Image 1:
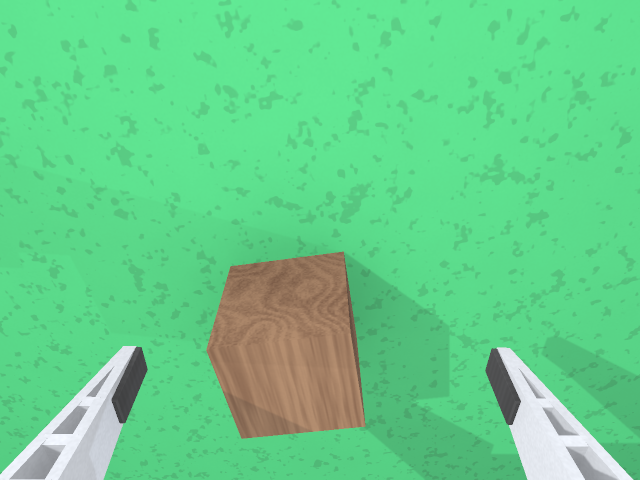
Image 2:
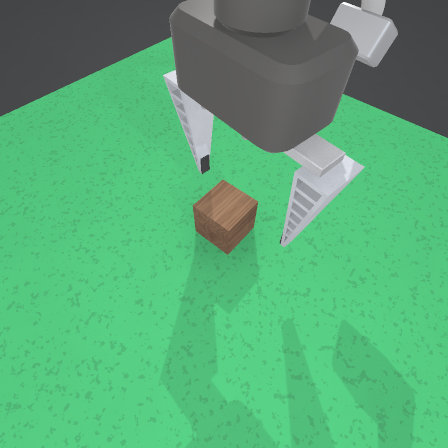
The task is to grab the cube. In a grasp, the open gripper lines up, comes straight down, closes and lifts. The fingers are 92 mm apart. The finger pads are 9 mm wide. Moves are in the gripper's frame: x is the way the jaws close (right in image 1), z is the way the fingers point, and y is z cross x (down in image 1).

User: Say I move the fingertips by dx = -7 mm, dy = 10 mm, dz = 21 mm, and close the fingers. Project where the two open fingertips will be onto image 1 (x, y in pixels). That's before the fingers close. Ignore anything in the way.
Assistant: [150, 331] and [438, 332]

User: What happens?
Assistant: It's held firmly, and lifts cleanly.

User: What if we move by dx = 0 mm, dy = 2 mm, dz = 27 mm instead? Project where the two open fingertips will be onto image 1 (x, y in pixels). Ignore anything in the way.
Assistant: [174, 300] and [459, 301]

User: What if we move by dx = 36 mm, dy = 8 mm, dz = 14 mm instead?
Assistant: [283, 342] and [585, 344]

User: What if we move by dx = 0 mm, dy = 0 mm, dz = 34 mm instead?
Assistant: [177, 280] and [453, 281]

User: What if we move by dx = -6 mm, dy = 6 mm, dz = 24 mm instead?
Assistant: [153, 316] and [441, 317]

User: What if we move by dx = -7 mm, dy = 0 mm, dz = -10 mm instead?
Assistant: [104, 389] and [474, 390]
